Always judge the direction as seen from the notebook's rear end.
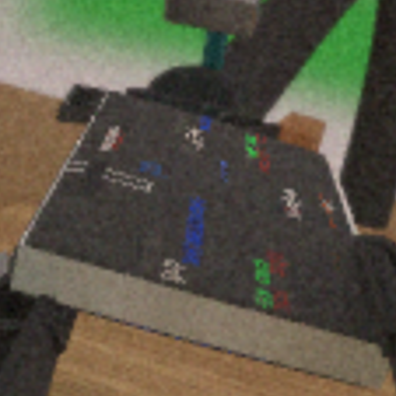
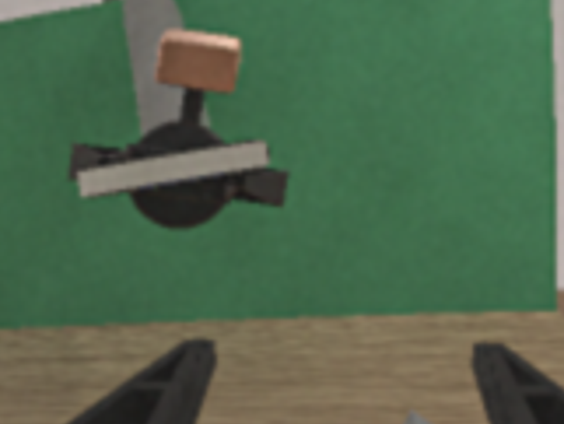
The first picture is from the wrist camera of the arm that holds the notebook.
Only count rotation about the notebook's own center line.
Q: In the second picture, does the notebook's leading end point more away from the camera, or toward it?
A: Toward

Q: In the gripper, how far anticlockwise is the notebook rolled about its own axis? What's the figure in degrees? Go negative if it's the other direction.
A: -17.0
